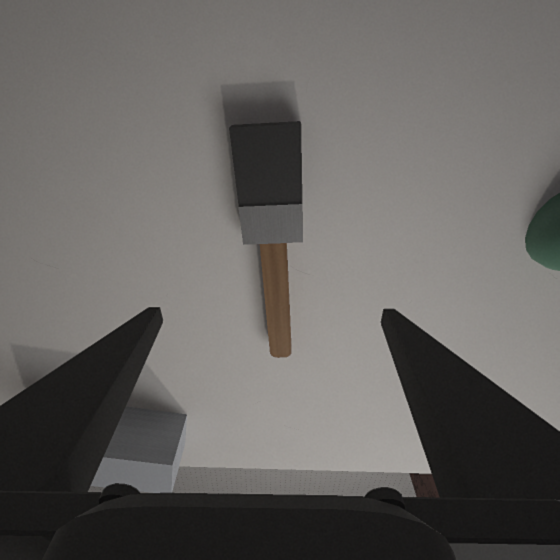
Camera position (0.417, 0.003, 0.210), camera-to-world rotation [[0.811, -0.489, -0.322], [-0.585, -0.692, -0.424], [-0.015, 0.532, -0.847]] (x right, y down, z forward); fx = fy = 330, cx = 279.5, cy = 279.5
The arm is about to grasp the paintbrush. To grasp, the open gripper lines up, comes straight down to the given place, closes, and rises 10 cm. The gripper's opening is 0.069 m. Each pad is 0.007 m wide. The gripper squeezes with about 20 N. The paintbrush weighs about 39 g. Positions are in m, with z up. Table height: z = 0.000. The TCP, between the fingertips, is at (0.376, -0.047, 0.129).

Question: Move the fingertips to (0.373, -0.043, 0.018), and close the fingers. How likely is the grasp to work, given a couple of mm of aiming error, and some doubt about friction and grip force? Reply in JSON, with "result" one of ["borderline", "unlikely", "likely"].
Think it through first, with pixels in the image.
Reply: Open fingertips: (212, 197) and (328, 197)
Their height above the table: 0.018 m
Way in: clear.
Between the pads: nothing. They close 0.006 m short of it.
Answer: {"result": "unlikely"}
